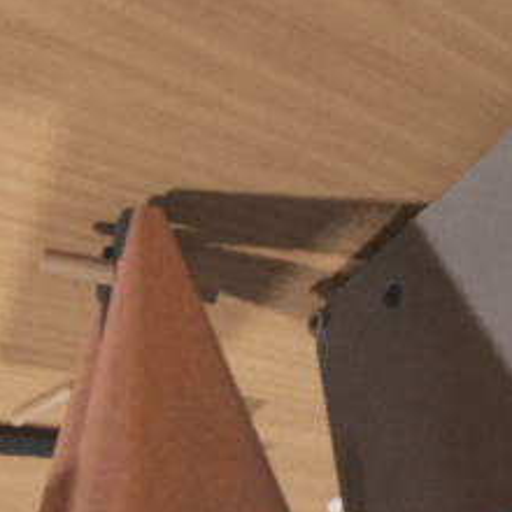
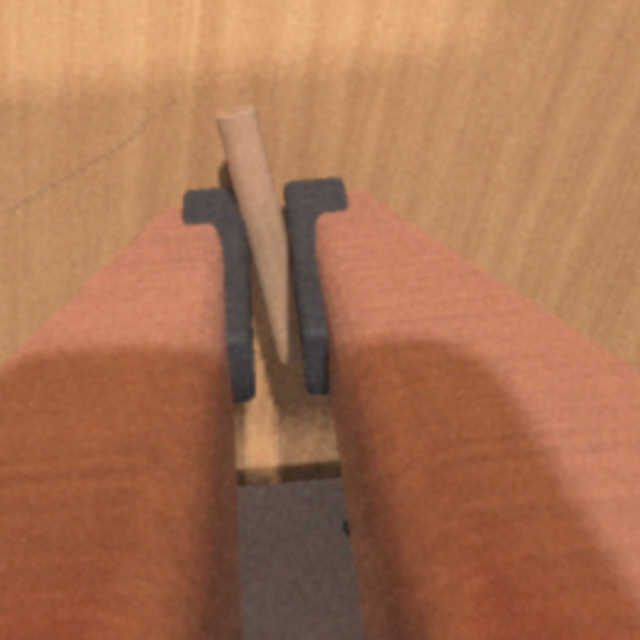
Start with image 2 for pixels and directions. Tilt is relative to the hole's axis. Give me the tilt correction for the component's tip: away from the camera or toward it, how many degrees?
Away from the camera, 9°

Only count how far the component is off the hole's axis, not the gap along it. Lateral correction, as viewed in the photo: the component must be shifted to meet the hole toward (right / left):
Right

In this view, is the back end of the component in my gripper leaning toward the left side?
Yes
